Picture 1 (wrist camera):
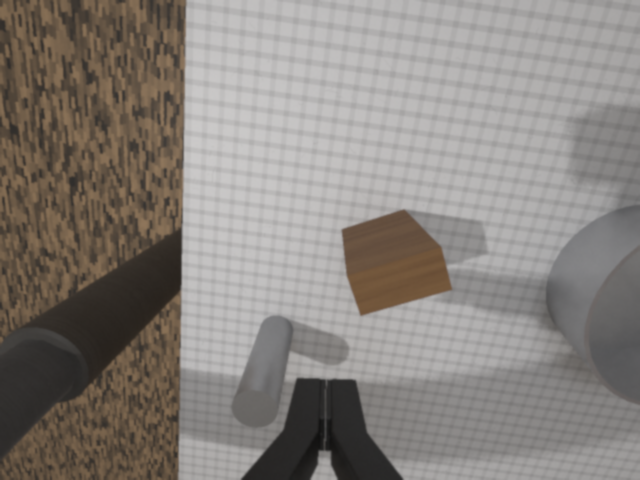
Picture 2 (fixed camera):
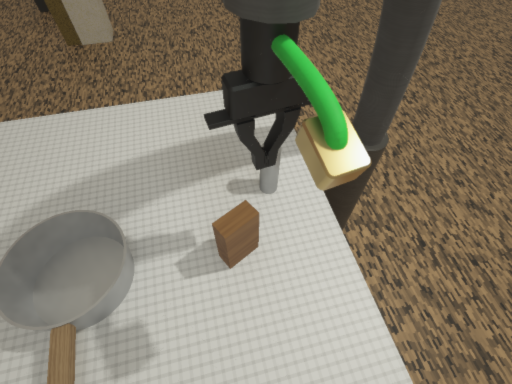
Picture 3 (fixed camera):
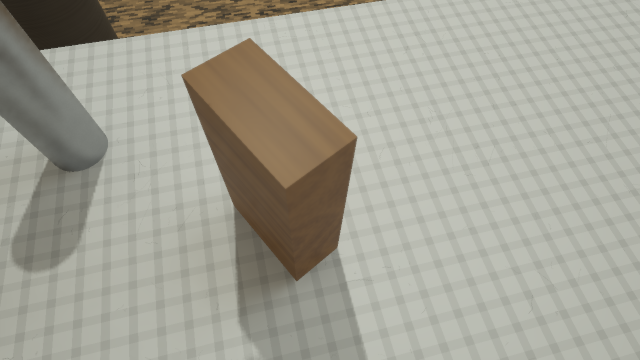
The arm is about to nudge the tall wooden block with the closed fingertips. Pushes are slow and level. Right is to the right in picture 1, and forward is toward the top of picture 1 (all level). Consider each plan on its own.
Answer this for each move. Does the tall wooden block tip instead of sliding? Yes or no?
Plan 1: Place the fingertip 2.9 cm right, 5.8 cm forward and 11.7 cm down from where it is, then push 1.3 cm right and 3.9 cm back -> Yes
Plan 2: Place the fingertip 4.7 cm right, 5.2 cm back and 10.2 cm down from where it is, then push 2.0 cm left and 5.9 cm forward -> Yes
